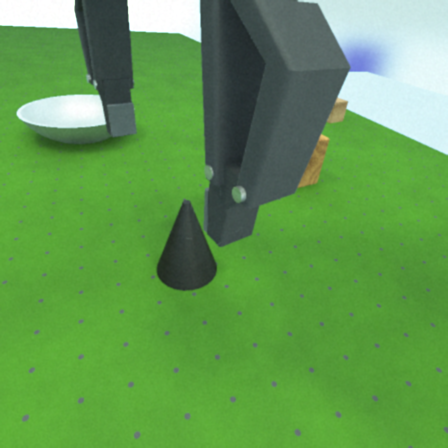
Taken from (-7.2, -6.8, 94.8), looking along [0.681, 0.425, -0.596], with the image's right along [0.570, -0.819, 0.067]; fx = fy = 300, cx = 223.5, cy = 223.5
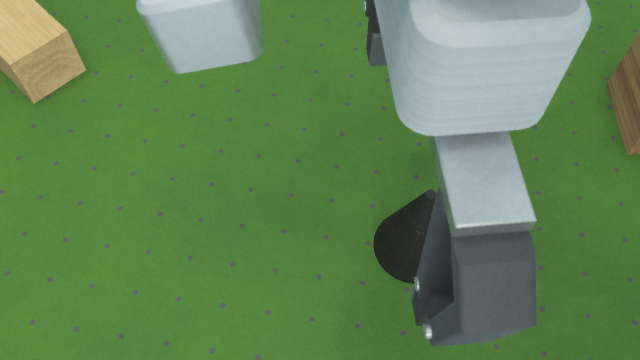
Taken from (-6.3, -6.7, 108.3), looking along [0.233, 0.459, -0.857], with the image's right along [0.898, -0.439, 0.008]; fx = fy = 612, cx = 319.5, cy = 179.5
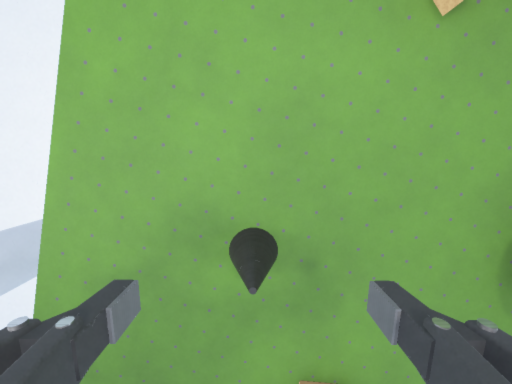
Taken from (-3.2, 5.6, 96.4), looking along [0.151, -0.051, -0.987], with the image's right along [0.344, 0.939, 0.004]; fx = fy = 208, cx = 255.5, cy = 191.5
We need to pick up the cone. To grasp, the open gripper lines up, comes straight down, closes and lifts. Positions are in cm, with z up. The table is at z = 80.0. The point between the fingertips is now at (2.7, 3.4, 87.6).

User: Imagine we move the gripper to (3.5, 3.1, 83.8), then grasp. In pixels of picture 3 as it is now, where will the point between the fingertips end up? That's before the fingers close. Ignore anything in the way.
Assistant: (253, 269)

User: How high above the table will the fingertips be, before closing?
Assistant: 3.8 cm

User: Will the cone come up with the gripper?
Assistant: Yes.

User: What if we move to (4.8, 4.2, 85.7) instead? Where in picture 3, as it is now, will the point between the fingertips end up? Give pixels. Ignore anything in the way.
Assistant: (280, 301)

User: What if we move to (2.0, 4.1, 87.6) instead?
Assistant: (263, 276)

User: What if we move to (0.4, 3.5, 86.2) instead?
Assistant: (240, 239)

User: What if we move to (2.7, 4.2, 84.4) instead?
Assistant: (265, 257)
